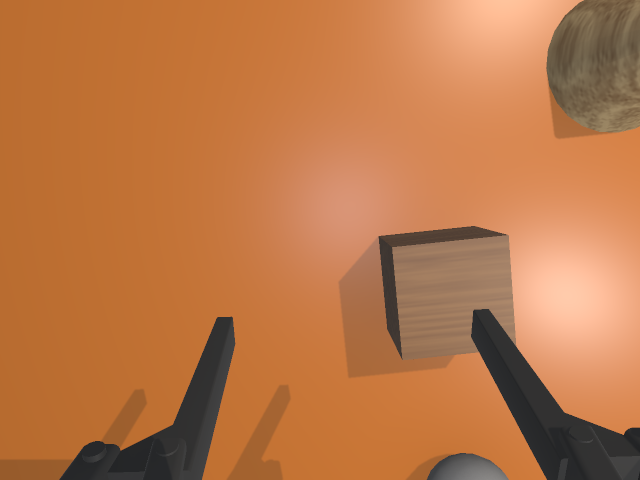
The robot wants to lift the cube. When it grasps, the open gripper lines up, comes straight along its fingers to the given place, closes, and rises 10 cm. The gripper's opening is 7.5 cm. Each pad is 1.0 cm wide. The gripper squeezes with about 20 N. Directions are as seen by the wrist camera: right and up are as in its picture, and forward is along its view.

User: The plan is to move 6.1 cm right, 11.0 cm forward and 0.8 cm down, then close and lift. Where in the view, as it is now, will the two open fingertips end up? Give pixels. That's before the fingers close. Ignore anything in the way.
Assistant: (384, 310) and (528, 306)

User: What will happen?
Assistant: It's held firmly, and lifts cleanly.

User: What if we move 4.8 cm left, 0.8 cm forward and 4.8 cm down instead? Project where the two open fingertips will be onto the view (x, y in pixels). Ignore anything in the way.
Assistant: (91, 473) and (319, 466)
